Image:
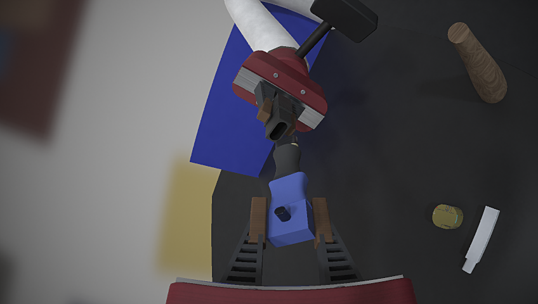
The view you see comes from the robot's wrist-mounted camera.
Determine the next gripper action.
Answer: Twist the held object 32.4° counterclockwise, as seen from its tail end. Move the held object 6 mm left and 5 mm to the near side. Then guide it straight in.
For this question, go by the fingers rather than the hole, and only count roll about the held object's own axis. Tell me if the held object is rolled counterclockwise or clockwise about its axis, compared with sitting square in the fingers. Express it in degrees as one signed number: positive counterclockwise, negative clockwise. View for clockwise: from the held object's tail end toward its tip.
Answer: 27.4
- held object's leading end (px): (286, 141)
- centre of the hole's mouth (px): (278, 131)
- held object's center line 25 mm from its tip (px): (287, 161)
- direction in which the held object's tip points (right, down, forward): [0.03, -0.62, 0.78]
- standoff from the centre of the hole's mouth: 7 mm
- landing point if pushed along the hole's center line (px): (286, 136)
